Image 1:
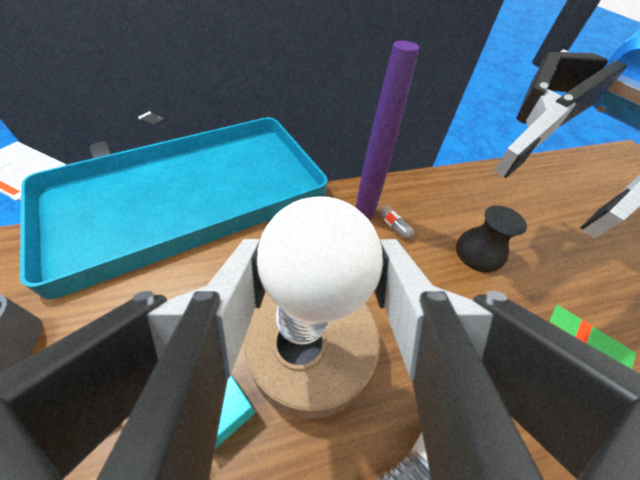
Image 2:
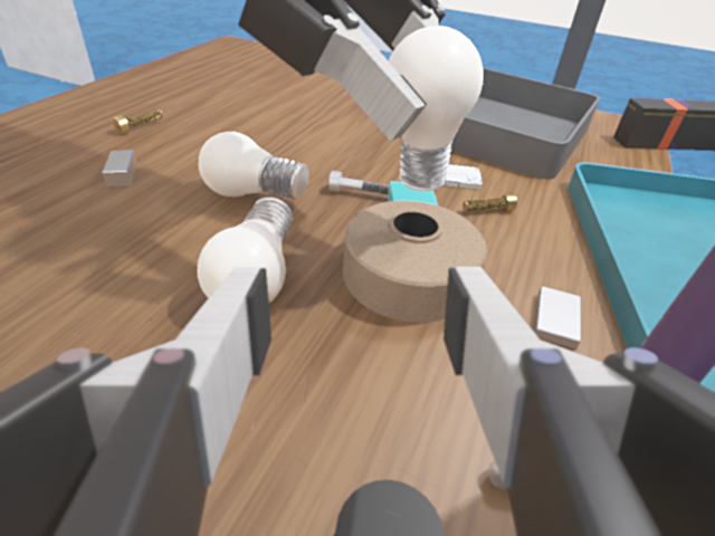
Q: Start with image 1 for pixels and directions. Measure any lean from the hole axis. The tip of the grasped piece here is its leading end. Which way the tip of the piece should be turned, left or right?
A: It should be turned to the right.
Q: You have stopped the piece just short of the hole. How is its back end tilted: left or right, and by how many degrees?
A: Right, 7°
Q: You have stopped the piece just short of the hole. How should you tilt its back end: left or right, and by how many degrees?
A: Left, 7°
